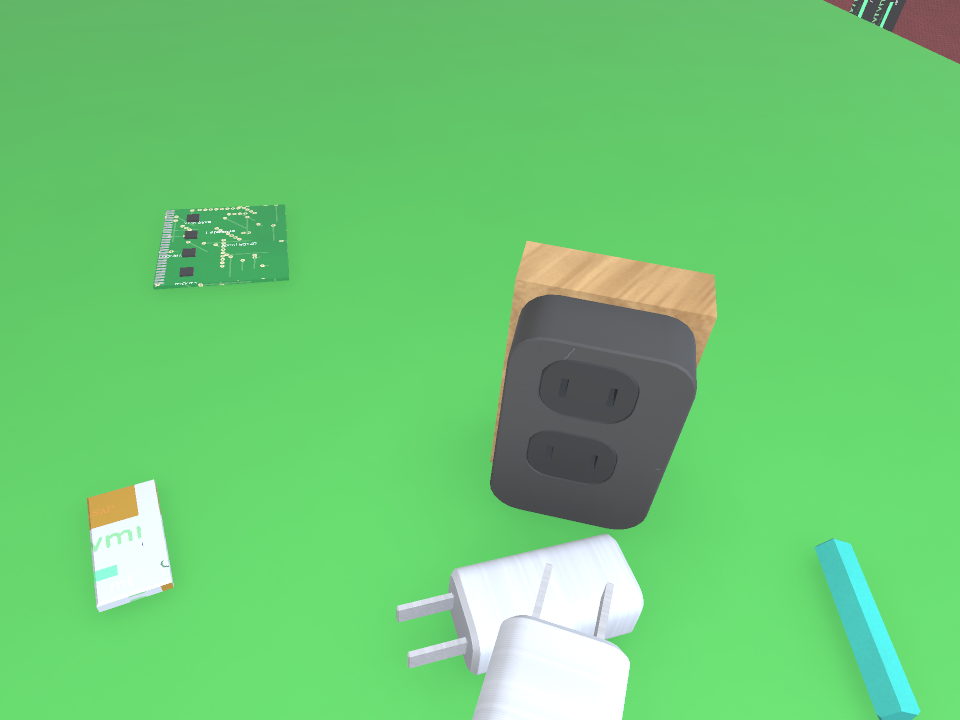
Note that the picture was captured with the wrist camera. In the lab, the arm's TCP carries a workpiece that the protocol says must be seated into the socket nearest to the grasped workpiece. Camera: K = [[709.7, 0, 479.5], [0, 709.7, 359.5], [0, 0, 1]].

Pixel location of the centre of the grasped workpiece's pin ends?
(577, 580)
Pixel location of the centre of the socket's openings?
(587, 392)
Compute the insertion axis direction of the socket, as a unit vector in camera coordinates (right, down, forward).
[0.20, -0.65, 0.73]
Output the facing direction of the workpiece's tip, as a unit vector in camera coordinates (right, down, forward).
[0.29, -0.63, 0.72]
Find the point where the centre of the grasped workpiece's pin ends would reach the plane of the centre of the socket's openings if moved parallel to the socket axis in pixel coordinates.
(598, 400)
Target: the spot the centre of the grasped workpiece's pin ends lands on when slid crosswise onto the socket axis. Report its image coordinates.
(563, 572)
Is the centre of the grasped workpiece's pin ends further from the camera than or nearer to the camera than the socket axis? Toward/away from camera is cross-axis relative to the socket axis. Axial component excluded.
further
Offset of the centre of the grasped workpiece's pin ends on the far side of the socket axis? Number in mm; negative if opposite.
2.1
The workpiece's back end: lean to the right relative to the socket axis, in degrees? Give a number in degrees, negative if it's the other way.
-5
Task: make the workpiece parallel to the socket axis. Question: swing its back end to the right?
yes
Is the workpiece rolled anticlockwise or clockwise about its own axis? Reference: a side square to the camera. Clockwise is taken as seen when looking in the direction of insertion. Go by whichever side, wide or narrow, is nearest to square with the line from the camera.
clockwise
